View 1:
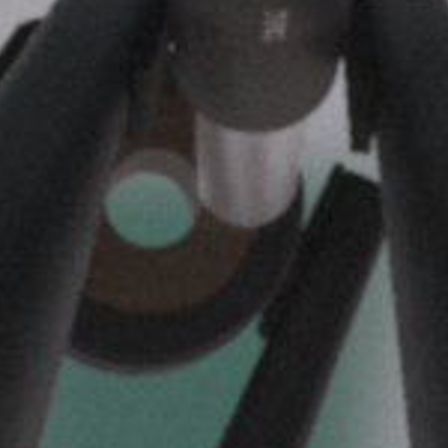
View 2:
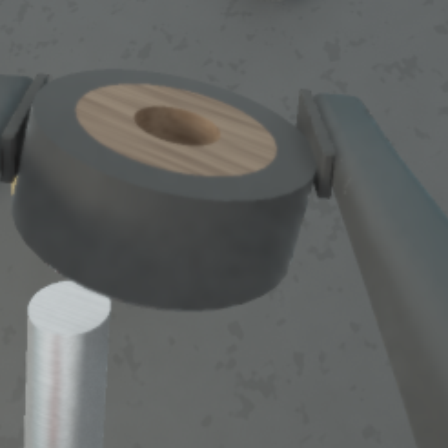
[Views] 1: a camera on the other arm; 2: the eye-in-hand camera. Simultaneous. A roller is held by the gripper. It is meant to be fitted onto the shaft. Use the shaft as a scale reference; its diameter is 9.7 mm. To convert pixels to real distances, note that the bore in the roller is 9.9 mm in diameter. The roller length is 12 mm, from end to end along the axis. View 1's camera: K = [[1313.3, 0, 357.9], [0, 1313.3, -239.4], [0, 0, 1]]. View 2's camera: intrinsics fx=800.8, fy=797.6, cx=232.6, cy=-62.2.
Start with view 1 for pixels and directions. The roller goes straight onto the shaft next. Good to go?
No. Swing the roller's tail end 6 deg right and 7 deg toward the camera, pivoting on its leading end. Move the roller 9.3 mm right and 2.6 mm toward the camera. Then push it straight on.

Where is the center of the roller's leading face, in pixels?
[154, 196]

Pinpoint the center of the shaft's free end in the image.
[247, 175]

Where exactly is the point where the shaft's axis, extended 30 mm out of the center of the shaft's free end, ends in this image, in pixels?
[240, 263]

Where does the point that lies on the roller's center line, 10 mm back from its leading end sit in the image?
[147, 214]

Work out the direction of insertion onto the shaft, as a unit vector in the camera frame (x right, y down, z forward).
[0.09, -0.59, -0.80]

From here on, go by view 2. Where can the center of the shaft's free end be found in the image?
[69, 306]

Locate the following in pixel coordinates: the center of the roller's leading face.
[153, 224]

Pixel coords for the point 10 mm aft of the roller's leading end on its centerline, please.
[173, 144]

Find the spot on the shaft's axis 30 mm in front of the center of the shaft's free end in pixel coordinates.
[79, 73]

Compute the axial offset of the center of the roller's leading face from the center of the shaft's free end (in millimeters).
13.0 mm

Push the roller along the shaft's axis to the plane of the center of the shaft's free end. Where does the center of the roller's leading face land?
[146, 323]

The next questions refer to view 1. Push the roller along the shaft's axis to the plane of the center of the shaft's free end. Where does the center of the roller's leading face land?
[149, 153]
